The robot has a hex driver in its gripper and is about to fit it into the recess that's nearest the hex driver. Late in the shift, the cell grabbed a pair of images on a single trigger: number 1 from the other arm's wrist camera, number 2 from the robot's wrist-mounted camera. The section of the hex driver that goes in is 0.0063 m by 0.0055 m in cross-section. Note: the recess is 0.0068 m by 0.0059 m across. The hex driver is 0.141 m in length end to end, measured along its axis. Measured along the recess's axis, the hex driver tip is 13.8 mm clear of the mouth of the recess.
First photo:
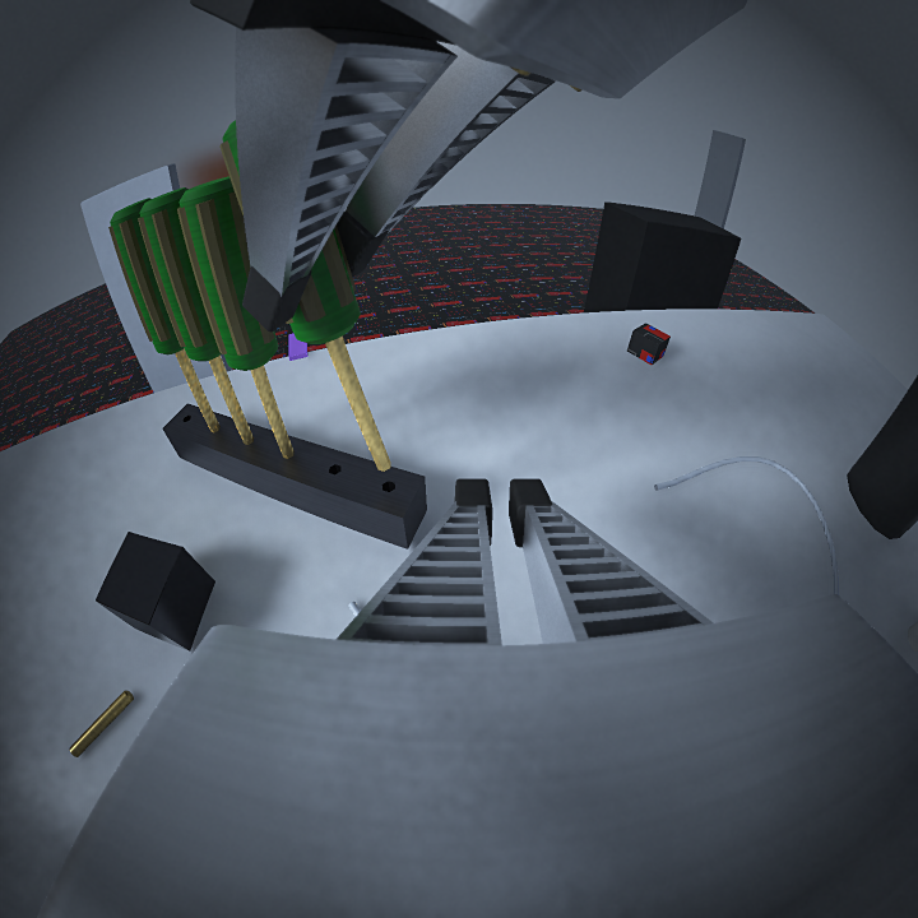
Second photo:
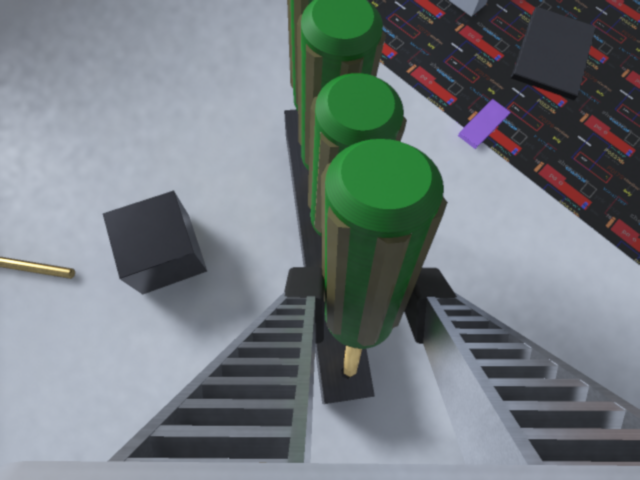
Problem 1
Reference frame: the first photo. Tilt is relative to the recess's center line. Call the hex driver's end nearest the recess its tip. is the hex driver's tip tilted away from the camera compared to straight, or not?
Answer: no
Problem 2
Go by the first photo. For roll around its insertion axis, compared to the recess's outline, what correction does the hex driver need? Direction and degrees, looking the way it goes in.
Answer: Counterclockwise 8.8°
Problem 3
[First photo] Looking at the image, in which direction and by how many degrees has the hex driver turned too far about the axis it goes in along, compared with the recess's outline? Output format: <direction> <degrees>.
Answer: clockwise 8.8
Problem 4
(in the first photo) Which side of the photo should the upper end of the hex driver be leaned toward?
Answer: The right.
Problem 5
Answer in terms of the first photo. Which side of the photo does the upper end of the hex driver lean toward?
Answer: The left.
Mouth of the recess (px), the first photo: [388, 486]
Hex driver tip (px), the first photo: [384, 466]
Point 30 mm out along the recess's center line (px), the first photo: [380, 439]
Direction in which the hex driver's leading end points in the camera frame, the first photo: [0.17, 0.70, 0.70]
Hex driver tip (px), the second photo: [349, 370]
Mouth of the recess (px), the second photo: [347, 372]
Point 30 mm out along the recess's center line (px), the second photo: [354, 367]
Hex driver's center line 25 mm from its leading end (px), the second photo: [352, 354]
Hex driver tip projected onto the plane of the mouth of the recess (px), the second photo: [347, 372]
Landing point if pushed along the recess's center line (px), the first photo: [388, 486]
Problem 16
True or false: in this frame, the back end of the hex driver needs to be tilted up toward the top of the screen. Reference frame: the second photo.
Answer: False
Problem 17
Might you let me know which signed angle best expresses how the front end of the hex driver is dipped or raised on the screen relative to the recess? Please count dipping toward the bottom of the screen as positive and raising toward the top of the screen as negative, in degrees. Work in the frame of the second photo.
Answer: +10.9°
